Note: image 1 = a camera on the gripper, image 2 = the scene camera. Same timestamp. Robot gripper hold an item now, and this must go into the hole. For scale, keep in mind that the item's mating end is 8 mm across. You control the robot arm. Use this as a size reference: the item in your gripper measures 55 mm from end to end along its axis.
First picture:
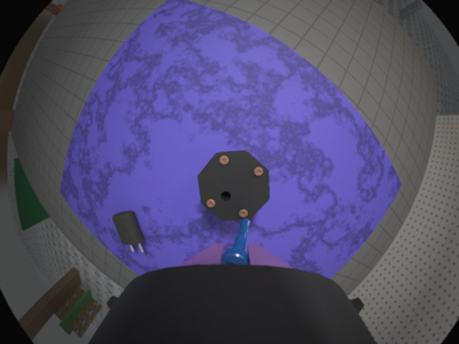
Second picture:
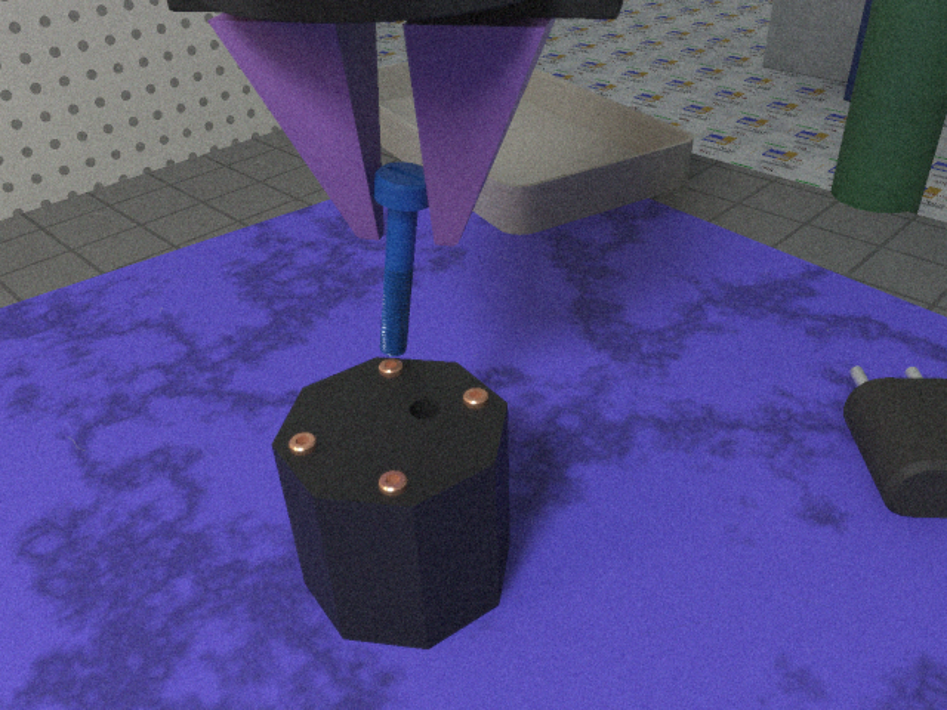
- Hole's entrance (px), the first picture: [225, 196]
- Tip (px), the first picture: [245, 222]
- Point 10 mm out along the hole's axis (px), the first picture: [224, 199]
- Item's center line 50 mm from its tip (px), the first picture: [235, 259]
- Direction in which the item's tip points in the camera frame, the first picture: [0.16, -0.20, 0.97]
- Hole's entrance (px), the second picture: [425, 409]
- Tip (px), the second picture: [393, 349]
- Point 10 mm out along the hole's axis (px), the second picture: [422, 378]
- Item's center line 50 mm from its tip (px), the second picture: [404, 191]
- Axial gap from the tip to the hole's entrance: 1.6 mm
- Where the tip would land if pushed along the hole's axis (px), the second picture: [393, 353]
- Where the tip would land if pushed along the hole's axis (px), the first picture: [245, 221]

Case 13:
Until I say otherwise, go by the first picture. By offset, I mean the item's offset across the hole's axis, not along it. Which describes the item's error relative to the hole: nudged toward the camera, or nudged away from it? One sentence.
It's nudged away from the camera.

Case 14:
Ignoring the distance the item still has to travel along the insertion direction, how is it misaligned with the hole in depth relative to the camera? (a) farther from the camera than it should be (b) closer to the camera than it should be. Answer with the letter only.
a

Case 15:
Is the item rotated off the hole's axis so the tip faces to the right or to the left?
Right

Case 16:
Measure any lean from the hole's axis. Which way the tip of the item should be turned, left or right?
It should be turned to the left.
